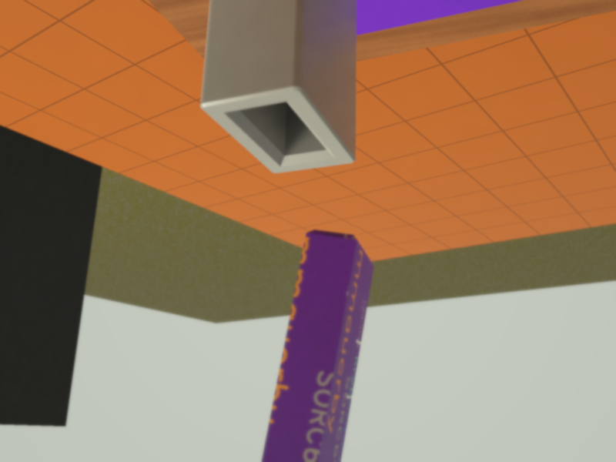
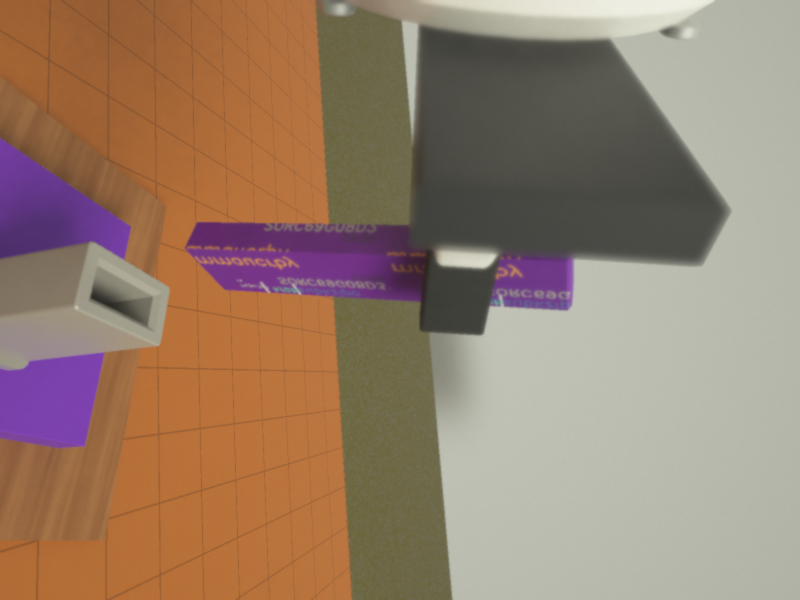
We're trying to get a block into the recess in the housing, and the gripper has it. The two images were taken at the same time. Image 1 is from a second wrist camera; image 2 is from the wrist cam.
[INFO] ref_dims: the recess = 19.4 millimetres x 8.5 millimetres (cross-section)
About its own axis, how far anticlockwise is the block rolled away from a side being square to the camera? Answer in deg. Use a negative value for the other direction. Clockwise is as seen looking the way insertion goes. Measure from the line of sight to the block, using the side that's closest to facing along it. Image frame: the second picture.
-33
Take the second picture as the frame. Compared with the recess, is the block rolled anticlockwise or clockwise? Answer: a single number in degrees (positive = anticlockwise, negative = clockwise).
-9
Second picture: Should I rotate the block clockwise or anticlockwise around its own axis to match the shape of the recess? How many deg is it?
anticlockwise, 9 deg
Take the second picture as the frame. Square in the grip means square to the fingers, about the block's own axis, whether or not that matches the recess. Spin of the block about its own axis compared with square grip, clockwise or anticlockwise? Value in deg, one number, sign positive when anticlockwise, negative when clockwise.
+16
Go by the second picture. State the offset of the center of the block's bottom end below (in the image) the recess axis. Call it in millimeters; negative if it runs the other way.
-6.6
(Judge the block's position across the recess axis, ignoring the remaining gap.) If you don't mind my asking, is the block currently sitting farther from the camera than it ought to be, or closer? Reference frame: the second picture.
farther
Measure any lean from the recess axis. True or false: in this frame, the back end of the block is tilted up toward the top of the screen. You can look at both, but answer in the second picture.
False
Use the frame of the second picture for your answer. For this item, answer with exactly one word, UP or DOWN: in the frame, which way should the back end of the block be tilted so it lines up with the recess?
UP
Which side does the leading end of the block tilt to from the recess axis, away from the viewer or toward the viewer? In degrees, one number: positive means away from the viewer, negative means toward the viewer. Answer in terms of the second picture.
+4
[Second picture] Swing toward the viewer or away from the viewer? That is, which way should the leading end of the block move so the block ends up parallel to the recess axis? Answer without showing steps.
toward
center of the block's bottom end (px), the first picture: [343, 245]
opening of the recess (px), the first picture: [284, 137]
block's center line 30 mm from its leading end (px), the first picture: [309, 435]
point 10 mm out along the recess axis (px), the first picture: [281, 191]
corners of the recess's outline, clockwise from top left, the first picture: [235, 115], [283, 106], [326, 156], [284, 162]
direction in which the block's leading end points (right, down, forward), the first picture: [0.19, -0.96, 0.22]
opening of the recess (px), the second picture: [128, 296]
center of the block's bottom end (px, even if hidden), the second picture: [208, 257]
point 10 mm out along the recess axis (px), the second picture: [162, 291]
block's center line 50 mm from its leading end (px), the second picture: [394, 264]
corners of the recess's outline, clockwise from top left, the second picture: [102, 264], [157, 295], [152, 325], [94, 297]
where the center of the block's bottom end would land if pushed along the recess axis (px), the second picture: [145, 267]
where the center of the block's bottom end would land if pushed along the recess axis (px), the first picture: [344, 138]
